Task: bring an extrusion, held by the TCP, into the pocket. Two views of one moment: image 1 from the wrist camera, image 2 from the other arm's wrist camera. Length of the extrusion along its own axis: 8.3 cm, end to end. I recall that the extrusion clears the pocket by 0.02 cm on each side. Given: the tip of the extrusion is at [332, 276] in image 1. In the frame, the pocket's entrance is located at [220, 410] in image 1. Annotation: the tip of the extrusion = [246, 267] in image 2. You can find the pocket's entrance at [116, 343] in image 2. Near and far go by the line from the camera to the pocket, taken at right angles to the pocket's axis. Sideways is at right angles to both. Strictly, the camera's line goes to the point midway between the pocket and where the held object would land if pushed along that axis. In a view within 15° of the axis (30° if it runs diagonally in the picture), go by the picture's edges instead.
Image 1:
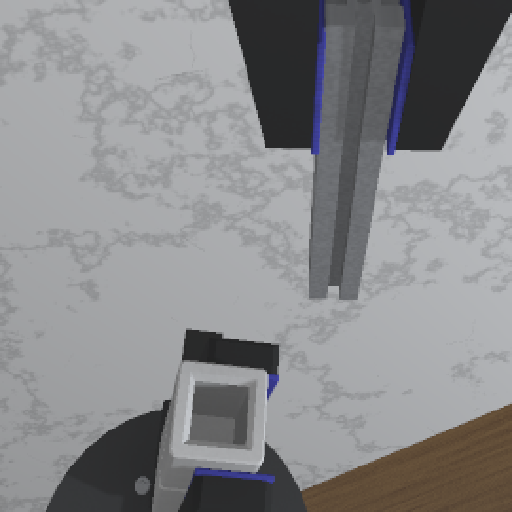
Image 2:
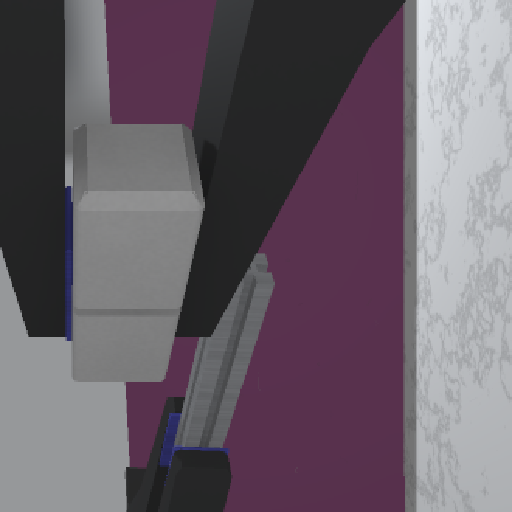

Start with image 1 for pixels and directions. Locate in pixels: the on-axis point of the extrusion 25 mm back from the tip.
[339, 216]
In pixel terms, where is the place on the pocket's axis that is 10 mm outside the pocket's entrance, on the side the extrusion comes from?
[228, 391]
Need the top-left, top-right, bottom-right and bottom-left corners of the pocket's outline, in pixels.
[195, 378], [250, 384], [246, 443], [189, 437]
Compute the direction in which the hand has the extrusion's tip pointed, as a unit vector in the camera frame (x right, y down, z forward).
[-0.01, 0.65, 0.76]
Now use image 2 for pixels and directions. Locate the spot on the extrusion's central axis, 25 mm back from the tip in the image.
[223, 348]
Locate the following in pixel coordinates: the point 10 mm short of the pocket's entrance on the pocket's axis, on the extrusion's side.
[113, 370]
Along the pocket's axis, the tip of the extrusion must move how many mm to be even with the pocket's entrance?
2 mm
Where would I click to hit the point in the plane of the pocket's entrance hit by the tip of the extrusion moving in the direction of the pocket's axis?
[248, 261]
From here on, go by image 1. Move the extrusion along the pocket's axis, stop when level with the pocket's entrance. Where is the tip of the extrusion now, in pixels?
[330, 280]
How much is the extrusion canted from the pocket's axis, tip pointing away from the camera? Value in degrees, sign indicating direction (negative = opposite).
6
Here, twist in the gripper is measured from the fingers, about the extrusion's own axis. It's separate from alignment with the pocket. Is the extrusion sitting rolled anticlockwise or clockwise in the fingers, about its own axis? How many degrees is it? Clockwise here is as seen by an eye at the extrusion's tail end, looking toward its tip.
0°
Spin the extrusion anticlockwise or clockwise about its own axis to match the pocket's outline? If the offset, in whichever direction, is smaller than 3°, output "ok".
ok
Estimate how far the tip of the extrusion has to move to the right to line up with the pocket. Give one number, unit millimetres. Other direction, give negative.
-9
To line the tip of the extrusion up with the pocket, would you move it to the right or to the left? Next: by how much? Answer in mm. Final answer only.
9 mm left
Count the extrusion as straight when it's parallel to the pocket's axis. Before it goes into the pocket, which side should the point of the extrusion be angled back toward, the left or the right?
It should be angled back toward the left.
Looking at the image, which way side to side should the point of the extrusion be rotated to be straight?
Left
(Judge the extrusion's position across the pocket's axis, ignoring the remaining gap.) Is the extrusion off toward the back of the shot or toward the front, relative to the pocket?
Toward the back
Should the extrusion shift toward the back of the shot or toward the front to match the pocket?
Toward the front
